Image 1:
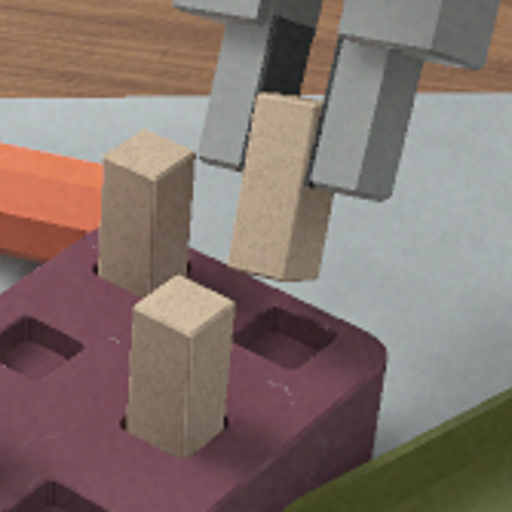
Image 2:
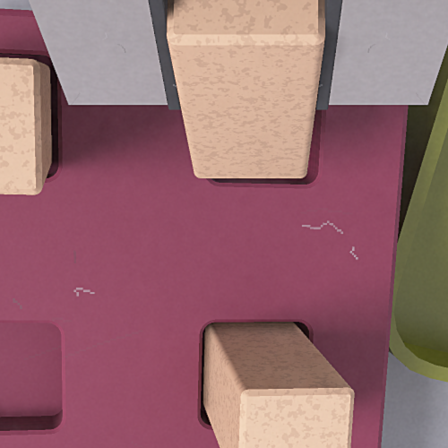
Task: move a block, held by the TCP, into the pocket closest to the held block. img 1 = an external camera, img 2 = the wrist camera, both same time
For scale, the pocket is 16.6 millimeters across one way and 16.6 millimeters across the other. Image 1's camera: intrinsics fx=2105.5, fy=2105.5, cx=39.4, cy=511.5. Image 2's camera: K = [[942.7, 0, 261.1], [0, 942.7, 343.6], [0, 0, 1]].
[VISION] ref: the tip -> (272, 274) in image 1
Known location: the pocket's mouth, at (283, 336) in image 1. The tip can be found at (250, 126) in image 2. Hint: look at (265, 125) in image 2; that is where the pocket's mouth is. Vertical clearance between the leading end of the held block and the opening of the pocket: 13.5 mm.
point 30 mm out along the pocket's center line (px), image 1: (297, 216)
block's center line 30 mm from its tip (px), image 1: (298, 129)
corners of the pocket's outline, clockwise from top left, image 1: (228, 338), (273, 302), (338, 333), (293, 370)
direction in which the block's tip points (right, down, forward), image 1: [-0.15, 0.95, 0.26]
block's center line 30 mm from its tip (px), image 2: (247, 3)
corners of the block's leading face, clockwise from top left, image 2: (200, 79), (300, 79), (301, 175), (199, 175)
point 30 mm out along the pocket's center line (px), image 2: (314, 138)
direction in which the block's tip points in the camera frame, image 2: [0.00, 0.17, 0.98]
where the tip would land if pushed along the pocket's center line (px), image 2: (234, 122)
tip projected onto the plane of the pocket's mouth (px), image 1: (266, 326)
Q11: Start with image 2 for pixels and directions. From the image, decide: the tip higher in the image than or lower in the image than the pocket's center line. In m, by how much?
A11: 0.000 m
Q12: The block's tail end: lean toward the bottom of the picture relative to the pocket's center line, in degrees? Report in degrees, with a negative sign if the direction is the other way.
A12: -26
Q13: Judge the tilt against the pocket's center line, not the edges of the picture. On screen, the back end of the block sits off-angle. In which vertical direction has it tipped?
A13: Up
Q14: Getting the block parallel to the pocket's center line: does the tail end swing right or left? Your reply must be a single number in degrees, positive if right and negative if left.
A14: 9
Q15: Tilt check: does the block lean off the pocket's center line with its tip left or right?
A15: right
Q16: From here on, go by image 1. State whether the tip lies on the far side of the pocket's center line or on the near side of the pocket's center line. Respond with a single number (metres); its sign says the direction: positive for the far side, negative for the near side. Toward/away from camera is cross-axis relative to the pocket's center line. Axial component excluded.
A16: 0.003
